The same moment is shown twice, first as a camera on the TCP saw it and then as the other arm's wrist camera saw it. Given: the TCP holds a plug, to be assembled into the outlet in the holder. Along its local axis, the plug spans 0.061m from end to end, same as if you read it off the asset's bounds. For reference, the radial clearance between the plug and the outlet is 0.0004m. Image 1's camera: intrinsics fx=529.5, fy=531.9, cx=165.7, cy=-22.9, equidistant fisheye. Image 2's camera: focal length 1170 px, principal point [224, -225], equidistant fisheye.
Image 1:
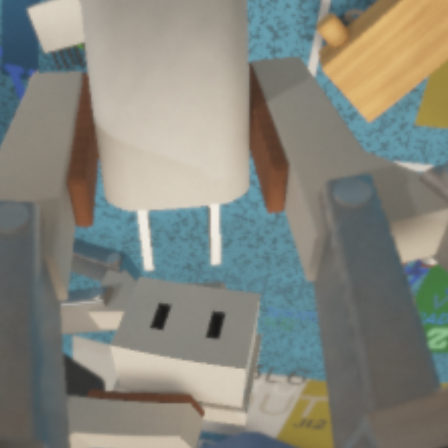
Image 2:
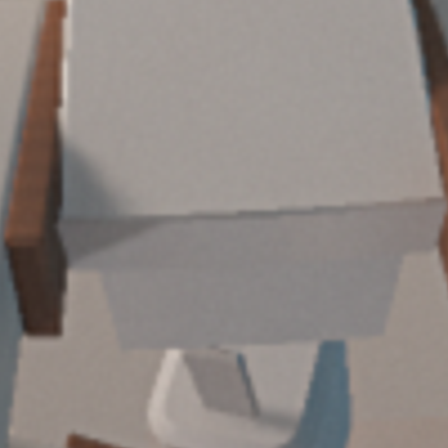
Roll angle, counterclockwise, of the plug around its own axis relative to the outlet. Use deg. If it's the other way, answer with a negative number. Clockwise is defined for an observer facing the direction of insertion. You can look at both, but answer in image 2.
17.7

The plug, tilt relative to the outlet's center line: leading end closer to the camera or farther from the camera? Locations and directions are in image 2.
Farther

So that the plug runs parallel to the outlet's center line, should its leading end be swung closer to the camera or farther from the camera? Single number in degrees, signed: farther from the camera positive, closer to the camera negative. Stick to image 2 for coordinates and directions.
-2.2

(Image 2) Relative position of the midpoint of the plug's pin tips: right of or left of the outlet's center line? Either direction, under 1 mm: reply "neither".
Left

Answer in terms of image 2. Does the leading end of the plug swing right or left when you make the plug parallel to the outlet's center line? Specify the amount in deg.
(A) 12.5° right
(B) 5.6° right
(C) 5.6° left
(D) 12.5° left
B

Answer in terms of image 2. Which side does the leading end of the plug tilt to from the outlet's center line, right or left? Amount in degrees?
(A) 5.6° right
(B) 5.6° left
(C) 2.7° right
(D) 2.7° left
B

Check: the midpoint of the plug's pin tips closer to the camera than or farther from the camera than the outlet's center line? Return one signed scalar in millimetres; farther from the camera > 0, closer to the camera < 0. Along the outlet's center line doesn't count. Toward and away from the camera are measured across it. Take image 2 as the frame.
-0.2
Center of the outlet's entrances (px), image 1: [188, 320]
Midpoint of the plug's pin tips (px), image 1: [181, 257]
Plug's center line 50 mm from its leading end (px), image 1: [164, 11]
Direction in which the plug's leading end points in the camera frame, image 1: [0.07, 0.98, 0.21]
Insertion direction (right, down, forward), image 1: [0.05, 0.95, 0.31]
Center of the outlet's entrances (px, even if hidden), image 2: [242, 193]
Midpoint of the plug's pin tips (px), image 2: [227, 300]
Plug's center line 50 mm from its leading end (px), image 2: [268, 439]
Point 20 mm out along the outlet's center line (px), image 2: [244, 281]
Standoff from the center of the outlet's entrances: 24.6 mm
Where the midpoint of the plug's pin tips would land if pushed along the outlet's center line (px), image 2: [222, 196]
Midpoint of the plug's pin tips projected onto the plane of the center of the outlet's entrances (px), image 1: [185, 326]
